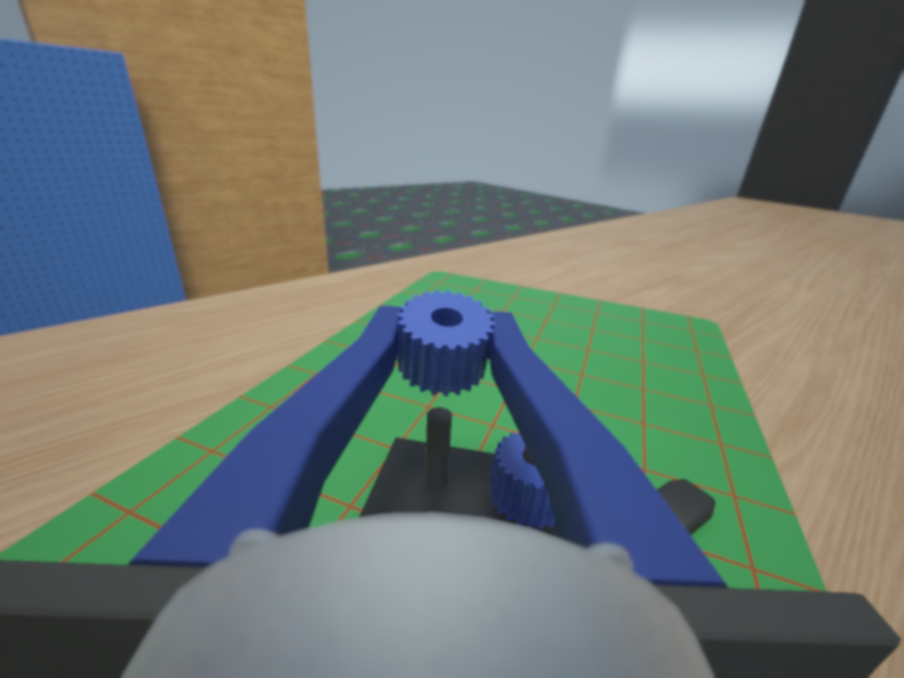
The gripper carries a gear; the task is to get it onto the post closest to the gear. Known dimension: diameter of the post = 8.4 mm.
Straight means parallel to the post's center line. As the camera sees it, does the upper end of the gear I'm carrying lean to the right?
Yes

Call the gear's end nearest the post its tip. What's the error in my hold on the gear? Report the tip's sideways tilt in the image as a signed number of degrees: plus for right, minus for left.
-3°

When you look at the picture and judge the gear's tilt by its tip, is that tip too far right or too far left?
The tip is too far left.

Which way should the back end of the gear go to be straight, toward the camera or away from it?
Away from the camera, by 12°.

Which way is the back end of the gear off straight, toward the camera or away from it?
Toward the camera, by 12°.

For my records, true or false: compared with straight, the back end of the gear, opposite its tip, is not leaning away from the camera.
True
